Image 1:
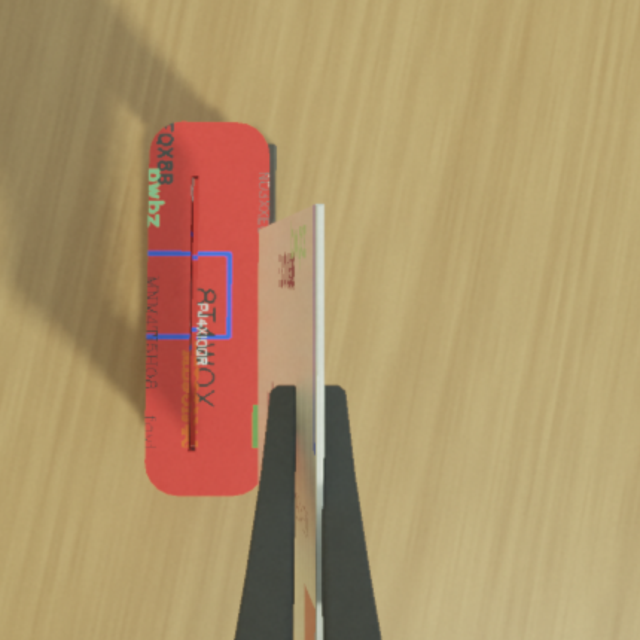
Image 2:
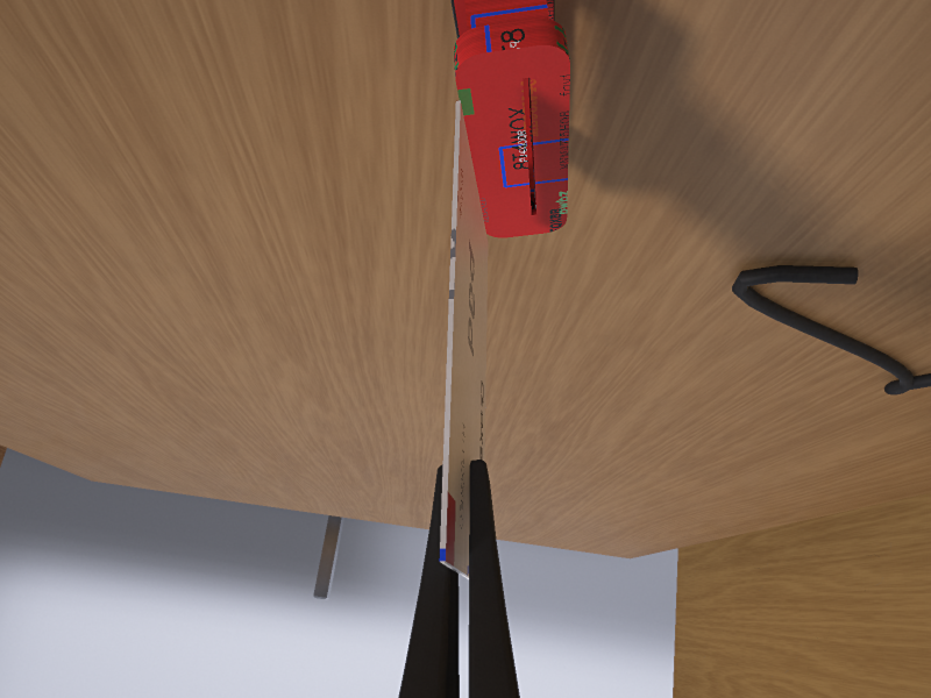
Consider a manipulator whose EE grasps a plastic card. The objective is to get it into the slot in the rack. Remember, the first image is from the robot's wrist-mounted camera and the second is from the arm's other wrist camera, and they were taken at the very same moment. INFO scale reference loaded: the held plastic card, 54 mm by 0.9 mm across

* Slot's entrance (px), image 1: (193, 312)
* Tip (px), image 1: (260, 374)
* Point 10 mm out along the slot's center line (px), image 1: (189, 314)
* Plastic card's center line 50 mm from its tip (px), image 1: (287, 407)
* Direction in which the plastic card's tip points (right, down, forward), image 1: [-0.12, 0.03, 0.99]
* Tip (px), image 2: (474, 181)
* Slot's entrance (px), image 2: (530, 156)
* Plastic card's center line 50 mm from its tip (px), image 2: (469, 391)
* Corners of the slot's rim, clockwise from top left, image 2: (522, 81), (529, 80), (536, 213), (531, 213)
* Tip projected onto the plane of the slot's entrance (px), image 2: (470, 134)
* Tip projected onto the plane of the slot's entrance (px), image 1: (261, 369)

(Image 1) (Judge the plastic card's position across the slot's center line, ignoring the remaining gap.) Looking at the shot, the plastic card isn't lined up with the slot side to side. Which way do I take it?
Left

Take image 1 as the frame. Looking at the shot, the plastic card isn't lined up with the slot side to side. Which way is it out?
Right

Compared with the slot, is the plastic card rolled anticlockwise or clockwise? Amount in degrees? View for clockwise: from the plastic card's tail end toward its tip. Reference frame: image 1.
0°

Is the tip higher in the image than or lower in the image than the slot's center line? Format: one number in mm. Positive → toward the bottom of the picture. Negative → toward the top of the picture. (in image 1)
11.2

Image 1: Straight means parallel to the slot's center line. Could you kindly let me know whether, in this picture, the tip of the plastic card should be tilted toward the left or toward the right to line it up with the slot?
The tip should be tilted toward the right.

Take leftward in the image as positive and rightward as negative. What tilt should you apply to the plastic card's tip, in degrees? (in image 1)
-5°

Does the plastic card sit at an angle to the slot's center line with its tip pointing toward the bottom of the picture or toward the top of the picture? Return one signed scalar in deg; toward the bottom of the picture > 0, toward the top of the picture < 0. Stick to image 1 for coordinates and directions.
-1

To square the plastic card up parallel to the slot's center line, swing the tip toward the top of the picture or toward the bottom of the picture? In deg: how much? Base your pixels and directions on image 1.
Down, 1°

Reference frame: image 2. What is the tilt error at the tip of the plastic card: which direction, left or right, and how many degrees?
Right, 5°

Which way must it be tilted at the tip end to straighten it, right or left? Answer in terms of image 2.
left

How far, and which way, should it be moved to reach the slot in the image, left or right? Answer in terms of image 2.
13.7 mm right
